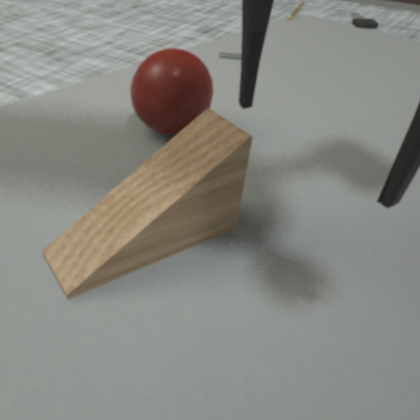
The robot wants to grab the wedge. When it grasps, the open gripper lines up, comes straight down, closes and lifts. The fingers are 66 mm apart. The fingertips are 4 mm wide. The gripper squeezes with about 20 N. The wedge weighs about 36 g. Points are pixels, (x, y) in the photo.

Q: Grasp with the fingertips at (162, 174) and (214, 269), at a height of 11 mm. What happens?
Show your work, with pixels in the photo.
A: Way in: clear.
The fingers overlap it by 29 mm from their tips.
Width at the pads: 28 mm
Once gripped, the pads press on it about 10° from head-on.
Weight: about 36 g
Center of mass: (167, 204), 8 mm horizontally from the middle of where it's gripped
The pads can hold that.
Answer: It's held firmly, and lifts cleanly.
